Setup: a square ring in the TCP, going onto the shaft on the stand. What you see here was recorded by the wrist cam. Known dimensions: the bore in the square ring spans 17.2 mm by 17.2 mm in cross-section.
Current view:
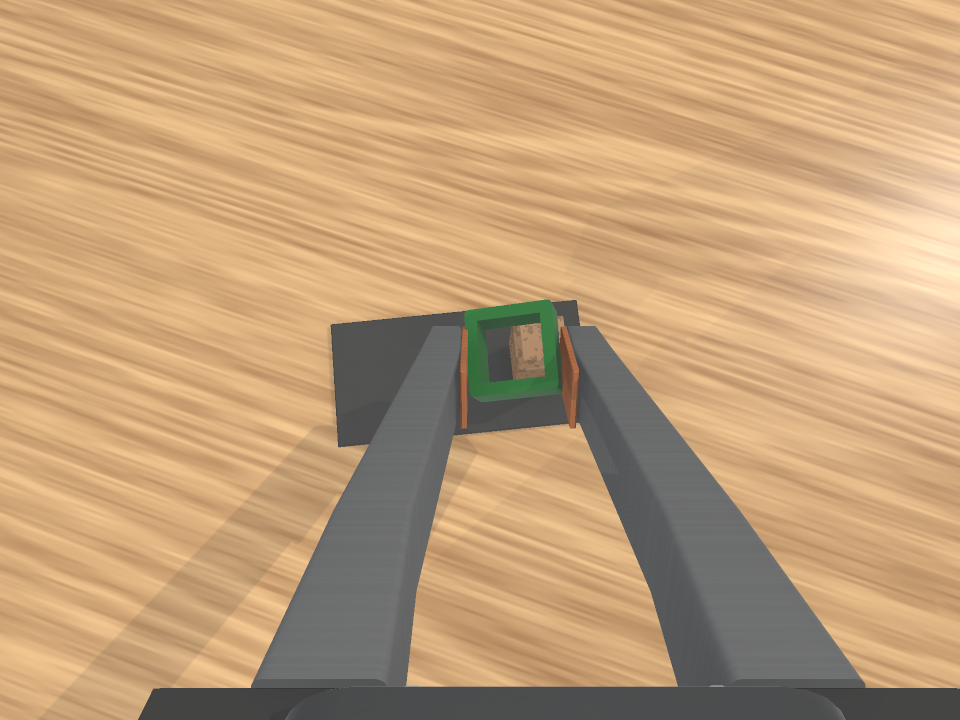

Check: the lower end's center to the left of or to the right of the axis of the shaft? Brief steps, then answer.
Lower end at [517, 355], shaft at [541, 341]
Gap along the axis ≈ 10.2 mm
Pushed straight on, it lands at [516, 363]
Its miss has a component of 25.0 px to the left
Scale that way ≈ 3.43 px/mm
Offset = 25.0 / 3.43 = 7.3 mm
Final answer: Left
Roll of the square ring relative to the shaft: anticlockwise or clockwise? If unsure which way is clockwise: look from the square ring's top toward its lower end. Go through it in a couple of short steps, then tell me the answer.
Across its lower end, its midline runs from [476, 360] to [560, 350]
Matched to the shaft, that would run from [476, 362] to [560, 349]
So it's rolled about 2° clockwise
Final answer: Clockwise
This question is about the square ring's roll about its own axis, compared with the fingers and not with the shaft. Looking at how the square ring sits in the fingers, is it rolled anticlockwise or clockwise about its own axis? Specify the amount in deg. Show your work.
Across its lower end, its midline runs from [476, 360] to [560, 350]
Square in the fingers, that would run from [476, 358] to [560, 353]
So it's rolled about 4° anticlockwise
Final answer: 4 deg anticlockwise
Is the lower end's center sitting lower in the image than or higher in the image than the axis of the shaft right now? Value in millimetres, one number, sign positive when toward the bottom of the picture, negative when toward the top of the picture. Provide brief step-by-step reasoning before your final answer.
Lower end at [517, 355], shaft at [541, 341]
Gap along the axis ≈ 10.2 mm
Pushed straight on, it lands at [516, 363]
Its miss has a component of 22.1 px toward the bottom of the picture
Scale that way ≈ 3.34 px/mm
Offset = 22.1 / 3.34 = 6.6 mm
Final answer: 6.6
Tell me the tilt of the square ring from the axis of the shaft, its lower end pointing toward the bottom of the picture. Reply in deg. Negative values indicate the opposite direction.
-1
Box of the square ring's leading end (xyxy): [473, 309, 564, 402]
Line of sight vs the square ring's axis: 16 deg
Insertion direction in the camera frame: [0.01, 0.21, 0.98]
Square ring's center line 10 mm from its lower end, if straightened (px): [519, 347]
